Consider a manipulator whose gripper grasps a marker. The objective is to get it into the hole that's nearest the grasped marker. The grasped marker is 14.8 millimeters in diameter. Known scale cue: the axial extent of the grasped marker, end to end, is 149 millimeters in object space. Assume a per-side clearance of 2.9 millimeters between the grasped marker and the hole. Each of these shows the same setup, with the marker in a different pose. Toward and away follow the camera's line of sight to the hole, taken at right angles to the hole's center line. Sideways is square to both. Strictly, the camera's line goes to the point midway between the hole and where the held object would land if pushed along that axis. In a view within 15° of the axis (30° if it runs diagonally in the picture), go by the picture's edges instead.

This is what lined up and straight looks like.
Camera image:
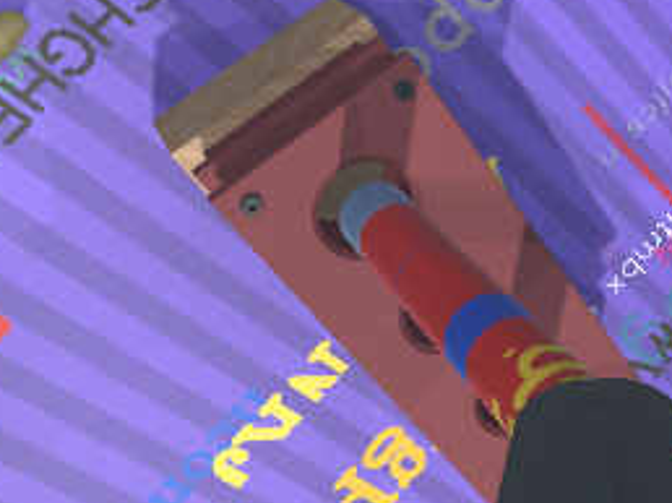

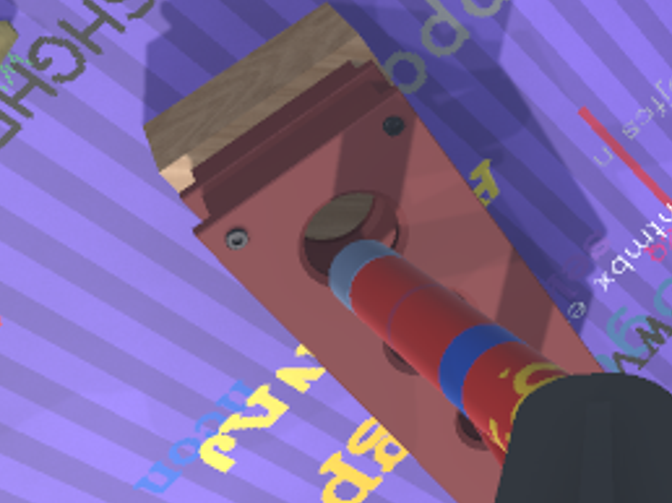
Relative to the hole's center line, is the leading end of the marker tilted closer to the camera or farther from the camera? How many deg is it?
Farther, 9.8 degrees
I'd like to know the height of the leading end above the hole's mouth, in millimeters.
4.4 mm

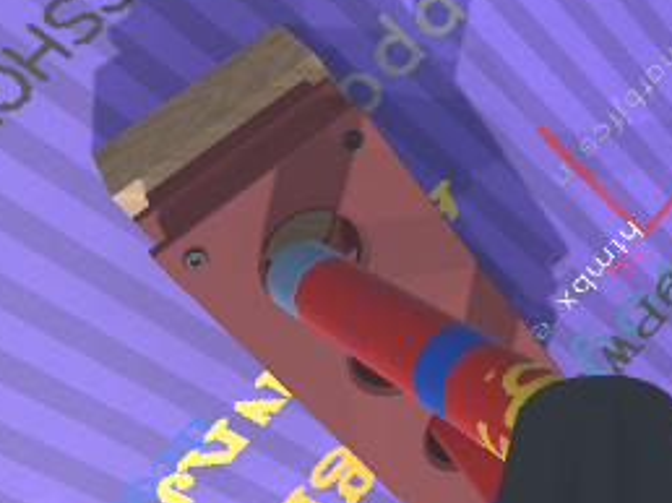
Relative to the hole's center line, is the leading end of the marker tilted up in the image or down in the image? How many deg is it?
Down, 7.6 degrees
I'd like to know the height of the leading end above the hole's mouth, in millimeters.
5.2 mm

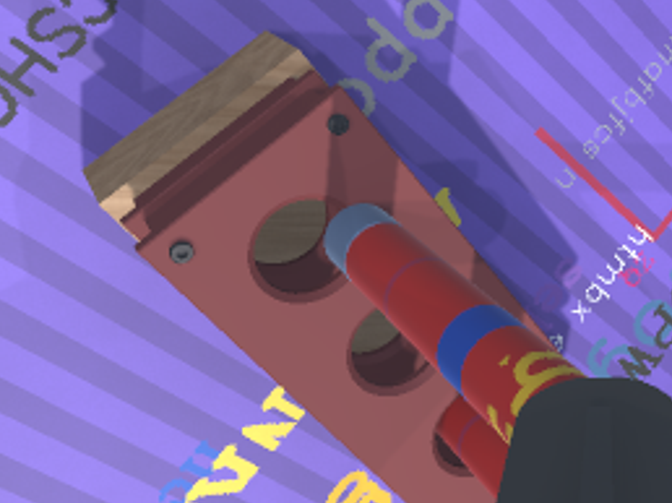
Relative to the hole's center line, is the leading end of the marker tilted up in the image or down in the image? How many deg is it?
0.0 degrees
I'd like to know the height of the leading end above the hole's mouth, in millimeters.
0.2 mm

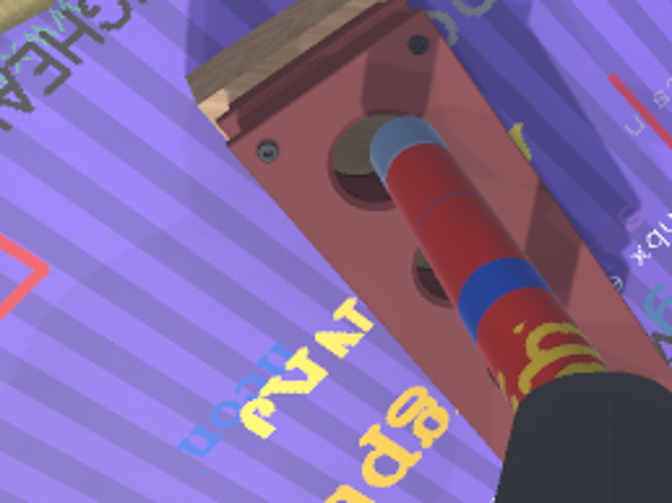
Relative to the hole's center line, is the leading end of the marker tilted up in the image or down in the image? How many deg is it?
Up, 7.2 degrees
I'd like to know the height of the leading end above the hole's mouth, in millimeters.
10.1 mm

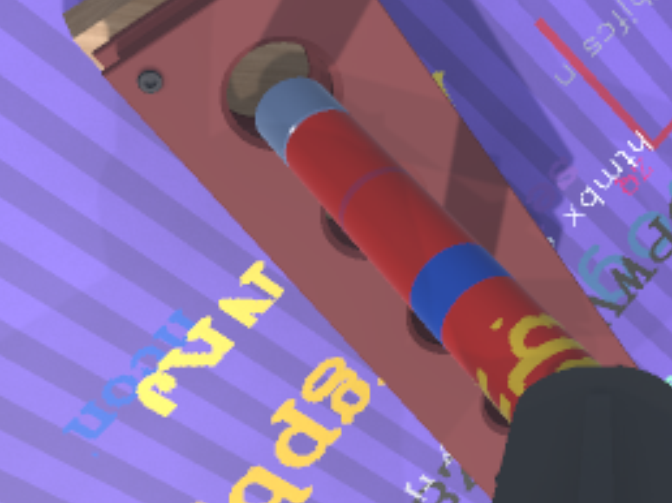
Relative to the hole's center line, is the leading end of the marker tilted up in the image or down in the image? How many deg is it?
Up, 14.2 degrees
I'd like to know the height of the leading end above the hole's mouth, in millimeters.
6.9 mm

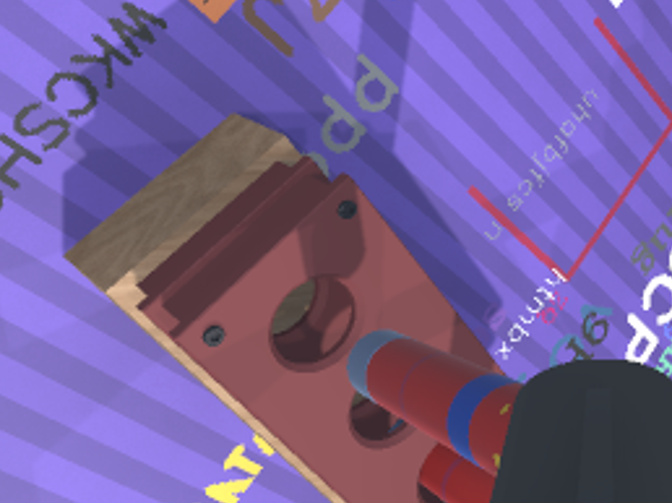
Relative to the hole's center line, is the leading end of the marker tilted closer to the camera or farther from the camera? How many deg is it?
Farther, 20.0 degrees
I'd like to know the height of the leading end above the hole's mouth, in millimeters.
21.4 mm
